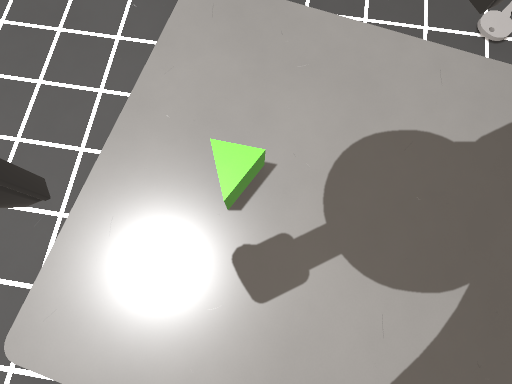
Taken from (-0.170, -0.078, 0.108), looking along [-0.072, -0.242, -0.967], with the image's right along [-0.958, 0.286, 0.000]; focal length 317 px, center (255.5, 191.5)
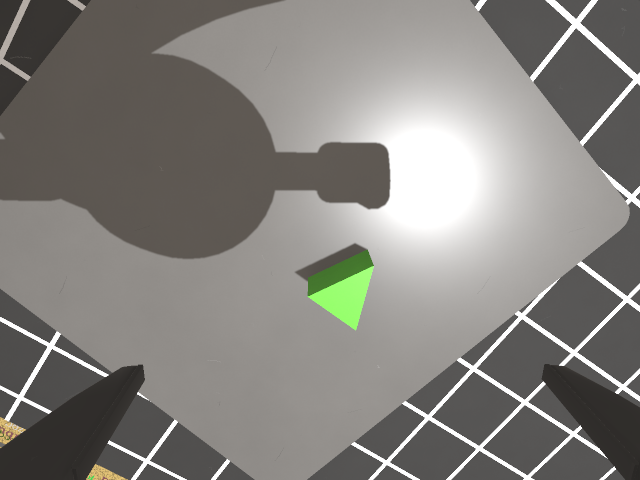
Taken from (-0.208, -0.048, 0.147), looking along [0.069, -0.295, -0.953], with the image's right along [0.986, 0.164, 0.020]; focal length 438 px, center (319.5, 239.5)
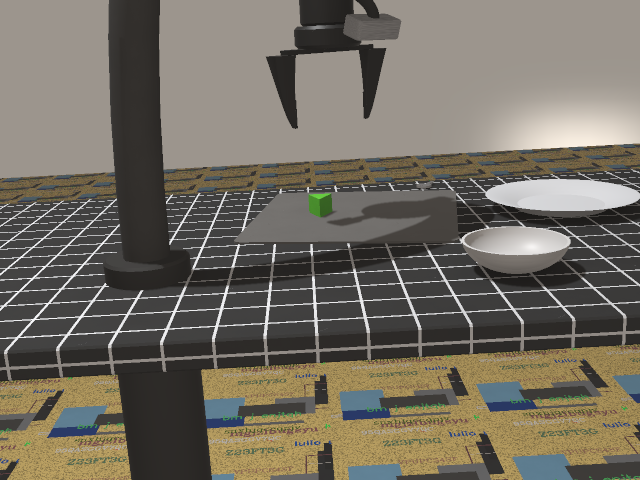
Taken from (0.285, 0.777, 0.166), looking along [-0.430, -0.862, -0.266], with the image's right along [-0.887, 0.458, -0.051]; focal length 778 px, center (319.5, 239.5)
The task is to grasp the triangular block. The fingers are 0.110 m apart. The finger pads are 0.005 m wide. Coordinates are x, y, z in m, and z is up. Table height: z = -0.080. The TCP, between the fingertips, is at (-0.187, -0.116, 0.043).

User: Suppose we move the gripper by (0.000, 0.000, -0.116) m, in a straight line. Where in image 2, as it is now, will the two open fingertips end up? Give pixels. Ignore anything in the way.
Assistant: (224, 241) and (432, 242)

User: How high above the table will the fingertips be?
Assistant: 0.007 m

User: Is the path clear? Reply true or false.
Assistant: true

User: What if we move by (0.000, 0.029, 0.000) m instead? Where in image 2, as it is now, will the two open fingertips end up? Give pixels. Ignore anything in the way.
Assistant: (149, 276) and (576, 277)

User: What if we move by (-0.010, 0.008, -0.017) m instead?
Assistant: (130, 311) and (490, 312)

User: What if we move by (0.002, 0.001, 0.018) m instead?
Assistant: (127, 414) and (592, 412)

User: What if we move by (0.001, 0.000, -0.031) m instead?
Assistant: (178, 319) and (499, 319)

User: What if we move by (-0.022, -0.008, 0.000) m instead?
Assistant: (61, 386) and (459, 384)
